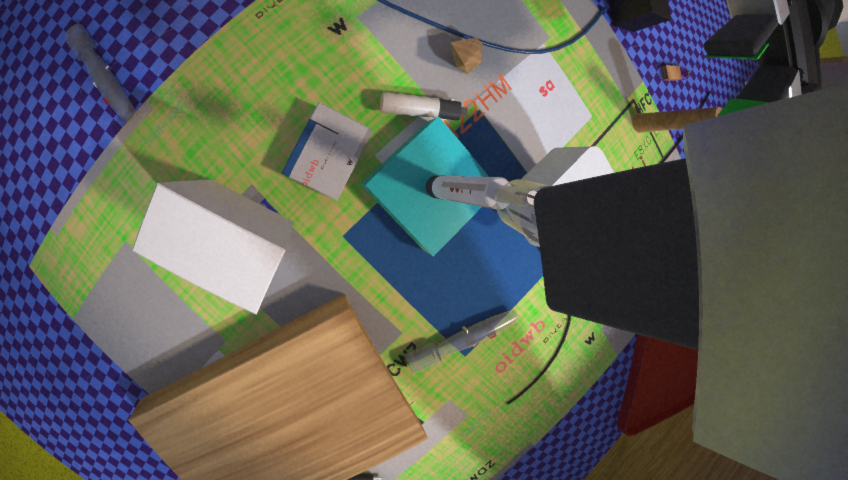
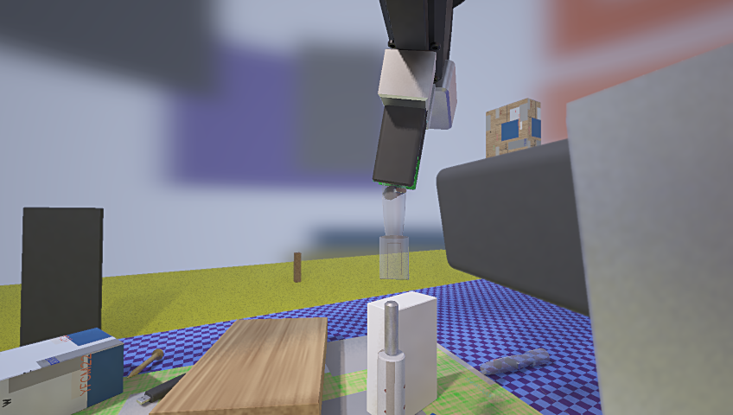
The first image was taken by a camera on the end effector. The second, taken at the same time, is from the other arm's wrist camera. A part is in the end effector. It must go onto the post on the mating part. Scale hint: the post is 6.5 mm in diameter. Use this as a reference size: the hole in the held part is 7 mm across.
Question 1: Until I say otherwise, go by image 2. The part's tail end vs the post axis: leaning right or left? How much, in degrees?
Left, 1°
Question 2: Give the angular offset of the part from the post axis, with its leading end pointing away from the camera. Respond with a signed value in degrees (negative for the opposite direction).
-12
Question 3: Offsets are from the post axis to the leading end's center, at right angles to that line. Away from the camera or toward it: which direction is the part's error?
Away from the camera.
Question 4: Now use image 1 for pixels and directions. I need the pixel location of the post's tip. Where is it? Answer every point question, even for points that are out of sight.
(532, 197)
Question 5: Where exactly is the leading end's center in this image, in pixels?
(518, 203)
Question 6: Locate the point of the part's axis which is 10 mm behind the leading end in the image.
(530, 208)
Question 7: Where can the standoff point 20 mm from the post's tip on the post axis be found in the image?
(571, 202)
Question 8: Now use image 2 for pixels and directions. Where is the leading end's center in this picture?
(394, 279)
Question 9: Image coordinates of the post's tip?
(391, 302)
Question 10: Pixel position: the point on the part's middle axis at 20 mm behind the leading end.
(394, 238)
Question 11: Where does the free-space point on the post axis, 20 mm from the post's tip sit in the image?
(391, 257)
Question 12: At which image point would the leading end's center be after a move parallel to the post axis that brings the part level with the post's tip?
(394, 295)
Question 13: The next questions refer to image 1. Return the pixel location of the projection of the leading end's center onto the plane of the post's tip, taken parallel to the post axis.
(505, 201)
